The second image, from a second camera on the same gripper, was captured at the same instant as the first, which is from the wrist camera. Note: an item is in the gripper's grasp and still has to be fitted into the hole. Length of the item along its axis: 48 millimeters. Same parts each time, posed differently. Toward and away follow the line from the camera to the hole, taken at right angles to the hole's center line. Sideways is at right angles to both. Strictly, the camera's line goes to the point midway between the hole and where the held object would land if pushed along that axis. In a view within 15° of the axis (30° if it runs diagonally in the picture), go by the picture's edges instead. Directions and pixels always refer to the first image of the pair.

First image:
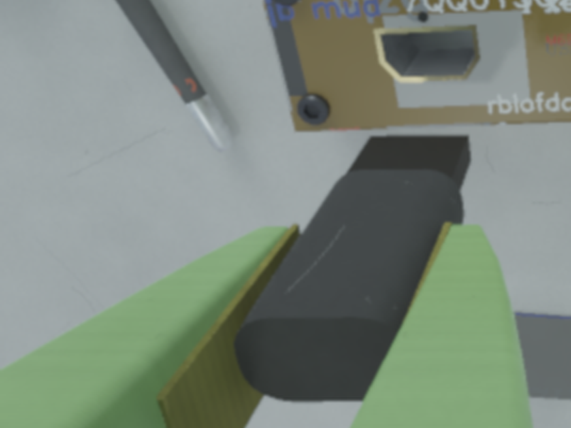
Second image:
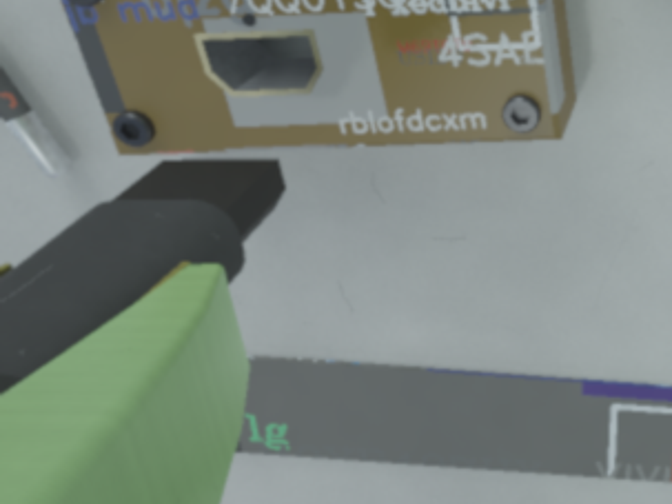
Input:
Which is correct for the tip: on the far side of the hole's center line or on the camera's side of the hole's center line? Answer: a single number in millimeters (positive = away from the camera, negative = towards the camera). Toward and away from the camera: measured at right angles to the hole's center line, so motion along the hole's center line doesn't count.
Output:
+7.8

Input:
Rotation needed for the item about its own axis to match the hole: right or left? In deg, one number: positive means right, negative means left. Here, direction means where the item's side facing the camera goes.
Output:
-2

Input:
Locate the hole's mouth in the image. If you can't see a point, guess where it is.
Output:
[429, 54]

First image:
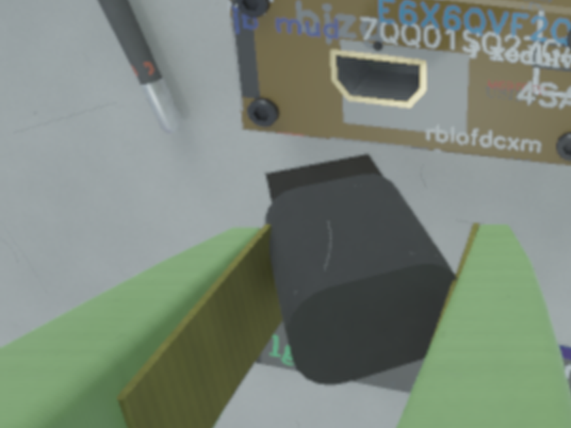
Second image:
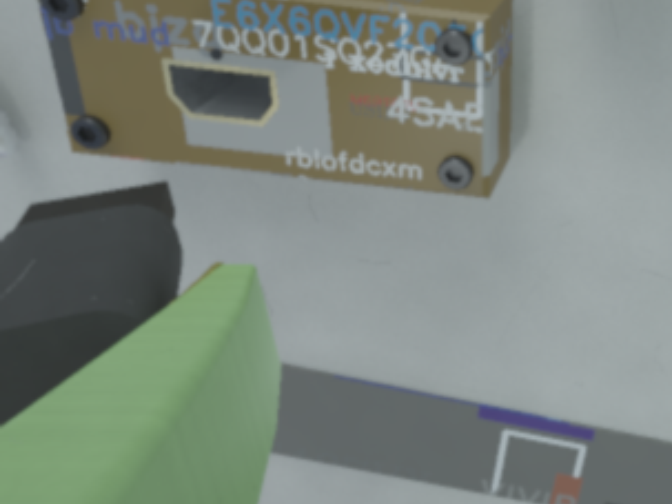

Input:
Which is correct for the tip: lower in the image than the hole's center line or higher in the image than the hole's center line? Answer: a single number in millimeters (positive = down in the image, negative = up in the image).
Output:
+5.9

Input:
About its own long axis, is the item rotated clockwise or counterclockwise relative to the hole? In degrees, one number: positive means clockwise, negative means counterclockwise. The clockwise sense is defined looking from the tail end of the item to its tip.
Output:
-8

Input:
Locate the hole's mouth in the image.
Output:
[378, 79]

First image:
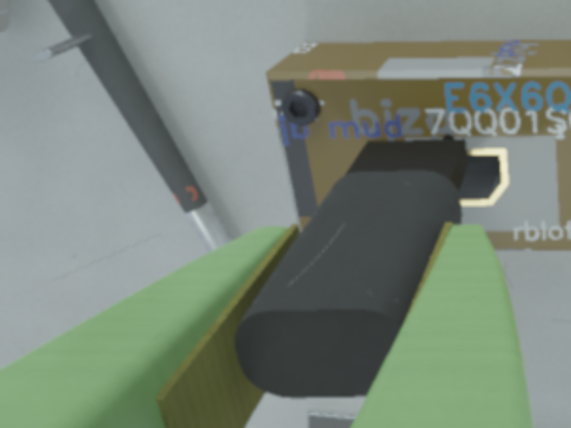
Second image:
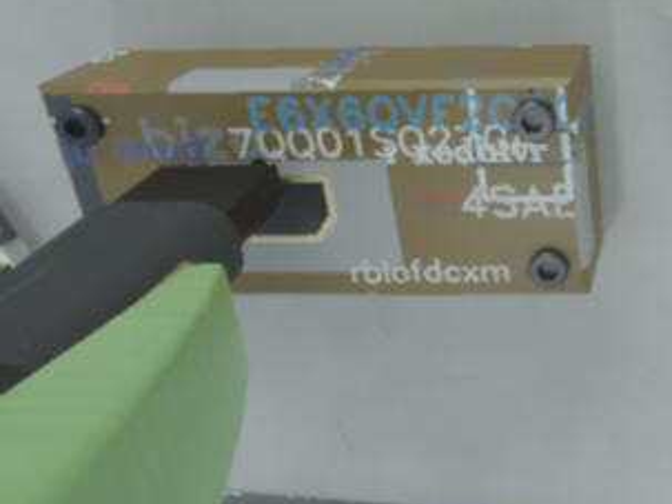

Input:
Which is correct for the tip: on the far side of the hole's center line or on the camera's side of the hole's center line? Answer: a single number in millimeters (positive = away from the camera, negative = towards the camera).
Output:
-1.0

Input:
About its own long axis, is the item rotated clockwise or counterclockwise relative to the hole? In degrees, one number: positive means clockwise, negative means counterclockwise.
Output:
0

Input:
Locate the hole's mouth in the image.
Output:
[452, 177]

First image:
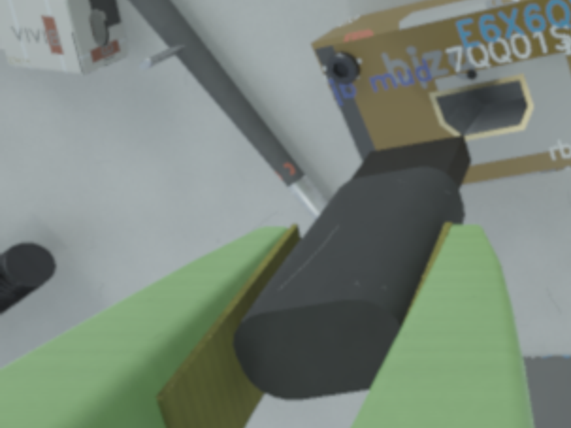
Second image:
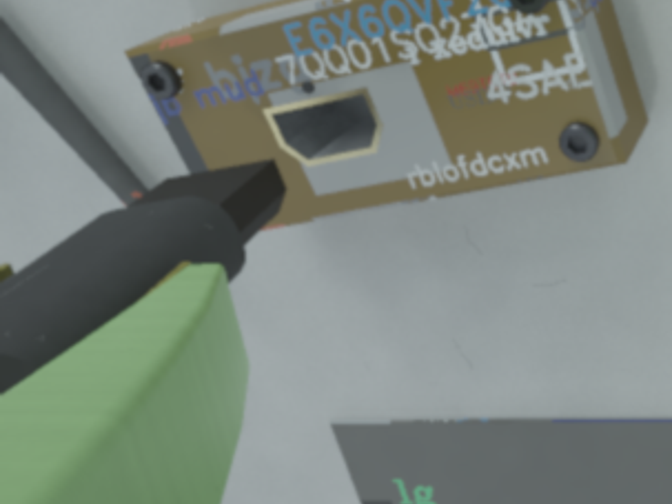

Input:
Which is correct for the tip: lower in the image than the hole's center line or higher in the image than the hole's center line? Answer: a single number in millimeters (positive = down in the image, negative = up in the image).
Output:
+3.1

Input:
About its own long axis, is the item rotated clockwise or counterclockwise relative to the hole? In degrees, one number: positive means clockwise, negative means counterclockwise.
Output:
+4

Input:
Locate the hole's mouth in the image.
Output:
[484, 109]

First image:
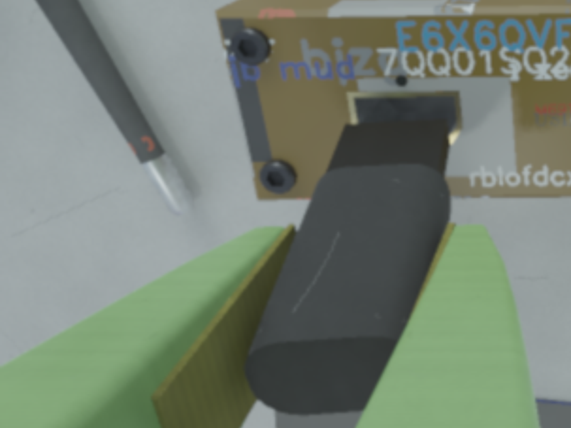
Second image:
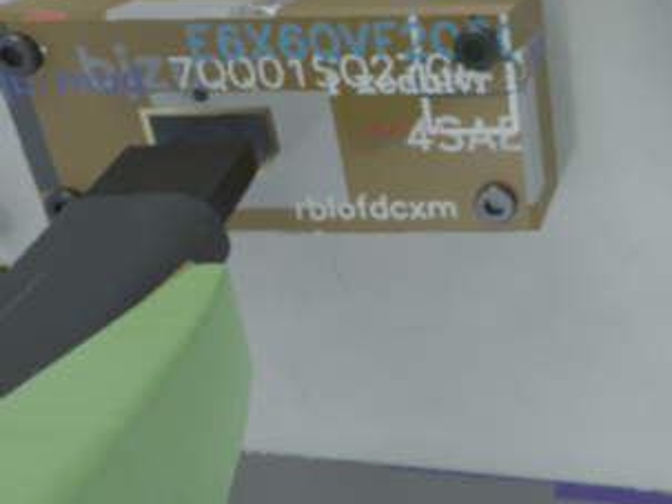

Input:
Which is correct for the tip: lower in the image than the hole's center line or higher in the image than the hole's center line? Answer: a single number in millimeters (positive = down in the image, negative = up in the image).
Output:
+1.9

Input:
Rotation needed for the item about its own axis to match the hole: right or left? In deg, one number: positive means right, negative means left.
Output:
0

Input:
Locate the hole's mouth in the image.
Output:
[407, 121]
